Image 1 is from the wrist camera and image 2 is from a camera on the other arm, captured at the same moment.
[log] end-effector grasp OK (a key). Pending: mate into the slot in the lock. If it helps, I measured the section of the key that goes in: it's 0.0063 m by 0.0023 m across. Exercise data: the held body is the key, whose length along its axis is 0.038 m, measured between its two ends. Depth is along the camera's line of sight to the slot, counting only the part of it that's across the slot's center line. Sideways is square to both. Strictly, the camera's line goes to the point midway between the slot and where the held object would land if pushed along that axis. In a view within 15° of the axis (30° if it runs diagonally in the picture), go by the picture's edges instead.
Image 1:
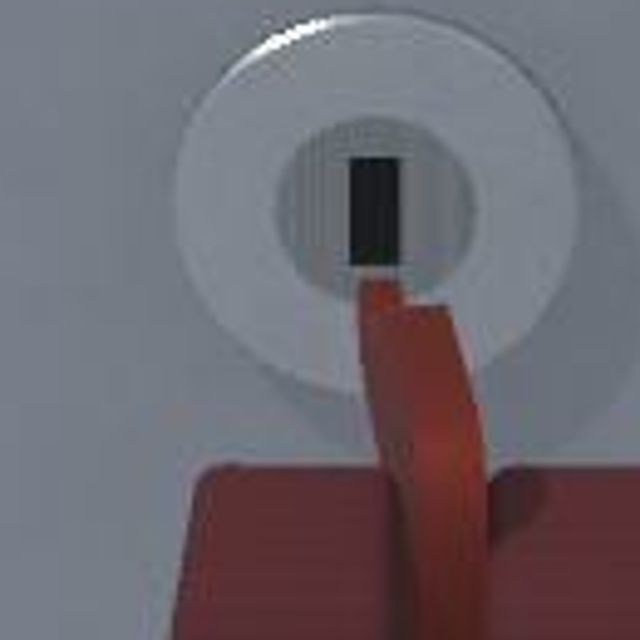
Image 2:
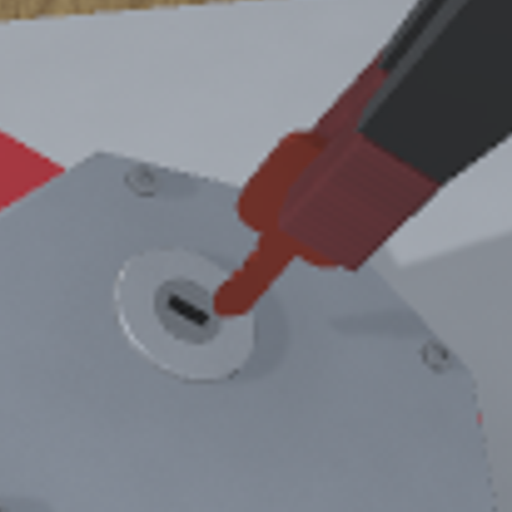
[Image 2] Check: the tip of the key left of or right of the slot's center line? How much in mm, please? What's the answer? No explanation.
Right, 4 mm
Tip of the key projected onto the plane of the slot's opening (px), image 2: [209, 323]
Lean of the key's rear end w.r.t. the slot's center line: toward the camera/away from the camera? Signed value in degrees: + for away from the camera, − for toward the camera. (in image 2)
7
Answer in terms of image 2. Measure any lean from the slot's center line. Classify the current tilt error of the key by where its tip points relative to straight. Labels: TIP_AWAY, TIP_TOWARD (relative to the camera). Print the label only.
TIP_TOWARD
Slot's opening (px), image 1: [375, 211]
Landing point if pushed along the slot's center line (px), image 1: [376, 273]
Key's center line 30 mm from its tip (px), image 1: [432, 550]
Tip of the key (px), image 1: [375, 299]
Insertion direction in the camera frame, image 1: [0.01, -0.24, 0.97]
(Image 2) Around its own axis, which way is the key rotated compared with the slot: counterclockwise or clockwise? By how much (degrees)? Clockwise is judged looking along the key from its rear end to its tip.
0°
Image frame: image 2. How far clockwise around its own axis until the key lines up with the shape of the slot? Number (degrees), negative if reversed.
0
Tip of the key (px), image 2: [220, 311]
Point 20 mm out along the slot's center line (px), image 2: [248, 246]
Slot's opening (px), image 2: [188, 311]
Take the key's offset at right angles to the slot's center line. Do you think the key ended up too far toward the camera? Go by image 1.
No
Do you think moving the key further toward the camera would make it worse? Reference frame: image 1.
No
